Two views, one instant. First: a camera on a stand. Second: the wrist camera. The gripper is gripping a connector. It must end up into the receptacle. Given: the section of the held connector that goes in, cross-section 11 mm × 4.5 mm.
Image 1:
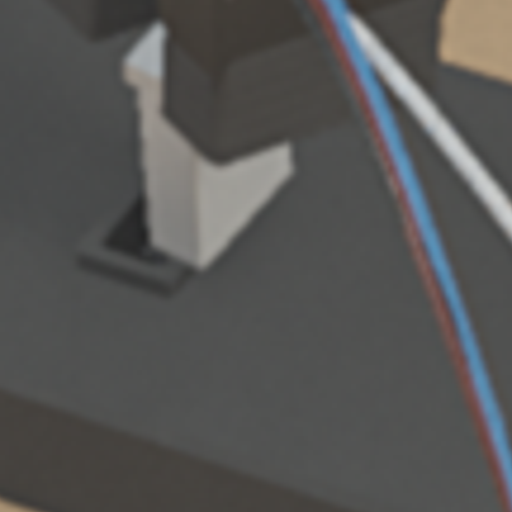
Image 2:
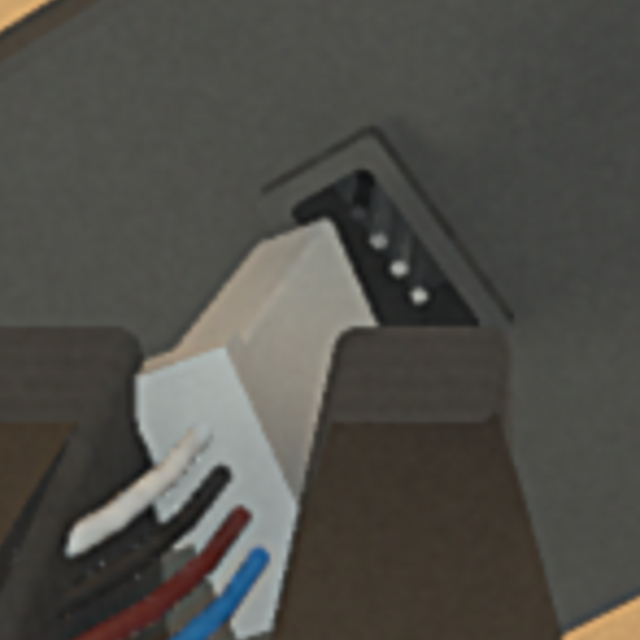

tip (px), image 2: (333, 321)
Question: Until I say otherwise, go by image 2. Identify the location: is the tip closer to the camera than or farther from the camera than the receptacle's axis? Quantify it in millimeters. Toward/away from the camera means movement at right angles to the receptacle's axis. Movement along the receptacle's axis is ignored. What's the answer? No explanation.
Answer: 3.1 mm farther
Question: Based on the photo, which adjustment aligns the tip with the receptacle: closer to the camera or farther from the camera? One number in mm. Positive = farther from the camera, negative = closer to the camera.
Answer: -3.1
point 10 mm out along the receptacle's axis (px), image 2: (367, 372)
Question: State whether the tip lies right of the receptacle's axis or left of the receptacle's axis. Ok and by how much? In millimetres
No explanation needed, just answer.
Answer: 2.2 mm left
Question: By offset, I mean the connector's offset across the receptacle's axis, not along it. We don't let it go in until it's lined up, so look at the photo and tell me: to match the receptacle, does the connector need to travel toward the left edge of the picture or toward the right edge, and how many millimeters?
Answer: Toward the right edge, 2.2 mm
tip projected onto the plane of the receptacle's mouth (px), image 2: (335, 310)
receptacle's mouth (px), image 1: (168, 210)
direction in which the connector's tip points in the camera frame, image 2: [0.10, -0.18, 0.98]
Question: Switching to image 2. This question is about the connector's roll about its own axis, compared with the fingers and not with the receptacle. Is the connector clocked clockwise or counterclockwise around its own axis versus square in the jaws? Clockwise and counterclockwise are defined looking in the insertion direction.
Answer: counterclockwise
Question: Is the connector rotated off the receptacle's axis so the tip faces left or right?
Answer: right
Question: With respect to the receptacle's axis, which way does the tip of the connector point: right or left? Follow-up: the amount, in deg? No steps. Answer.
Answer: 8° right
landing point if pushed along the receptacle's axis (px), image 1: (221, 221)
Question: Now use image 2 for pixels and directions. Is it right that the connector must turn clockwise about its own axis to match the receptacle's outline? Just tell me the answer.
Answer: no
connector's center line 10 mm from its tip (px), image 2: (286, 402)
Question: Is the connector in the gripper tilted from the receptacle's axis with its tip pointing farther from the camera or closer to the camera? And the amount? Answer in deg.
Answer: 8° farther
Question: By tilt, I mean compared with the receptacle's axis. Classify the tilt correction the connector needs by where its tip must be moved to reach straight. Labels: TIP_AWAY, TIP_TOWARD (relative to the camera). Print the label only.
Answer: TIP_TOWARD
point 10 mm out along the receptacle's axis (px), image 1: (172, 96)
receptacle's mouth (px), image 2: (386, 268)
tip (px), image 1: (221, 208)
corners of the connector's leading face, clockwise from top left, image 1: (240, 146), (293, 171), (202, 272), (149, 245)
